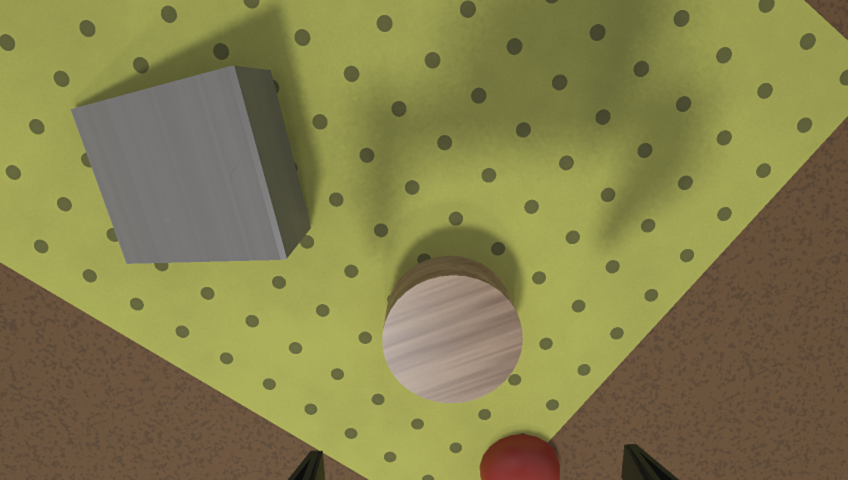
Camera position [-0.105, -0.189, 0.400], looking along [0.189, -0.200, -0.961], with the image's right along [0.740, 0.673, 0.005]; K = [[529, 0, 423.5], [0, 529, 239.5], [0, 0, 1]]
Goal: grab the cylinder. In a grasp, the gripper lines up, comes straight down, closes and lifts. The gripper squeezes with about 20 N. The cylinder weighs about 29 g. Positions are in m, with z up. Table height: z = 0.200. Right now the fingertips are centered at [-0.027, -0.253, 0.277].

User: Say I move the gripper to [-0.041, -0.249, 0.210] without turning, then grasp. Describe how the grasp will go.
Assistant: It's held firmly, and lifts cleanly.

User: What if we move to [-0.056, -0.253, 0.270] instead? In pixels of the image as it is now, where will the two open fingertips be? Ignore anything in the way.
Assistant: [248, 391] and [544, 385]

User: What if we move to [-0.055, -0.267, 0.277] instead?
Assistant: [212, 440] and [515, 434]

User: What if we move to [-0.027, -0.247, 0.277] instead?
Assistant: [337, 453] and [638, 447]

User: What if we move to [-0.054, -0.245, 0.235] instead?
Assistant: [298, 321] and [539, 316]

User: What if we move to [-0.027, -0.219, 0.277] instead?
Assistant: [406, 385] and [719, 379]
